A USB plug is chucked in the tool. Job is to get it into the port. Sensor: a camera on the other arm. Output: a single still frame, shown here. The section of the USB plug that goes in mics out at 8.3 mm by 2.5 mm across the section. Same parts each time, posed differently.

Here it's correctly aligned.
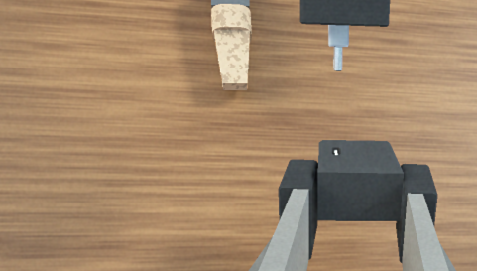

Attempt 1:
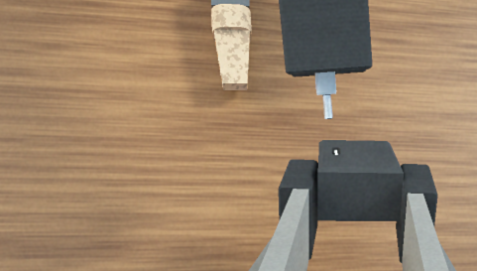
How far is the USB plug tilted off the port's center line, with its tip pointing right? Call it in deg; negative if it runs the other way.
6

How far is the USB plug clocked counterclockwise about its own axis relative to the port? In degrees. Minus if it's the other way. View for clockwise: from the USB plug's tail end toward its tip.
0
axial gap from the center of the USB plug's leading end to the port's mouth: 11 mm

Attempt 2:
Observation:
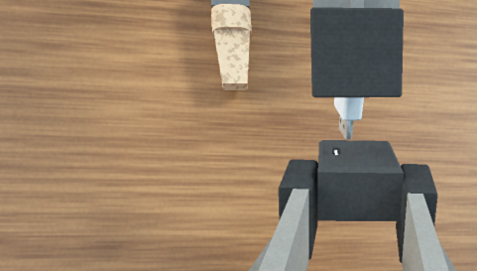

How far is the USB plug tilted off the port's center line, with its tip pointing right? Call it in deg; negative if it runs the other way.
-3

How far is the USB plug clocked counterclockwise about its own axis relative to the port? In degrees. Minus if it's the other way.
14
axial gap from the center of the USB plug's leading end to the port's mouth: 6 mm

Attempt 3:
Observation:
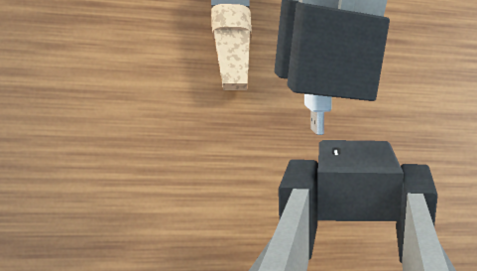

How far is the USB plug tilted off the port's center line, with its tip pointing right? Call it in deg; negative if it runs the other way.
0

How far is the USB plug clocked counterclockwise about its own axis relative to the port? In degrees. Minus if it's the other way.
14
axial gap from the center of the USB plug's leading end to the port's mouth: 7 mm

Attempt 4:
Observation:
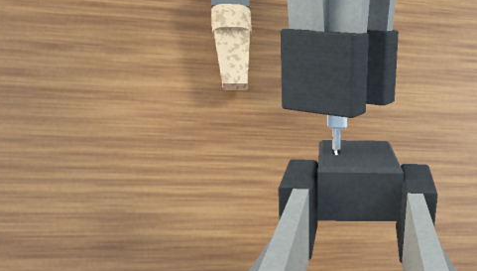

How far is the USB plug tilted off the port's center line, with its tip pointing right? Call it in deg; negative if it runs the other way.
0

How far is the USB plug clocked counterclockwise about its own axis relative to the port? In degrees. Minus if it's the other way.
0
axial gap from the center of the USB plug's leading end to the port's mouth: 1 mm

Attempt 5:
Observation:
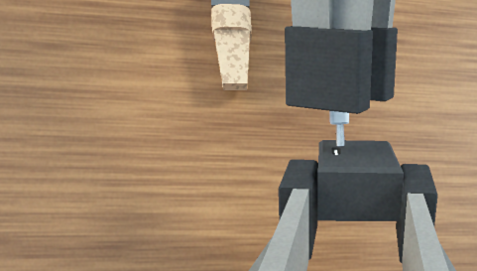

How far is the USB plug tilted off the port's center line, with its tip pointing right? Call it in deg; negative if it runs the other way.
4

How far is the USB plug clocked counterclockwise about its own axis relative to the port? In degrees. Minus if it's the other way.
-1
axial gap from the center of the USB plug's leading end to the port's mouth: 2 mm

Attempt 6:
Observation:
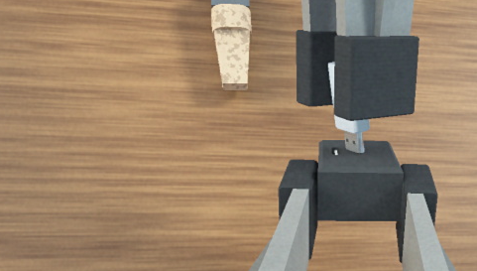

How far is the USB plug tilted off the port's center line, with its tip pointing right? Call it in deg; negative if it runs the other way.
8

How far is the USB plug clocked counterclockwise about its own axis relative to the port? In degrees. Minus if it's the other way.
31
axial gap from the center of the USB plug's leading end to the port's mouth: 0 mm

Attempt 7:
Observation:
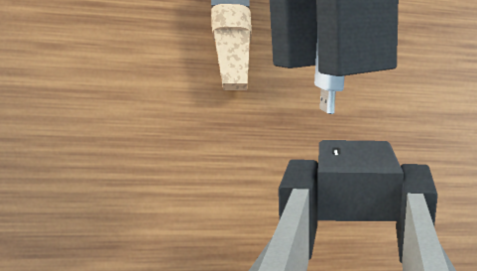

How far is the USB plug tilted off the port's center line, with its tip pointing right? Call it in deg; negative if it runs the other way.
-4

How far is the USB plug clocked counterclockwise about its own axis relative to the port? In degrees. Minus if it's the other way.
19
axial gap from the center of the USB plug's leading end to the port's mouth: 12 mm
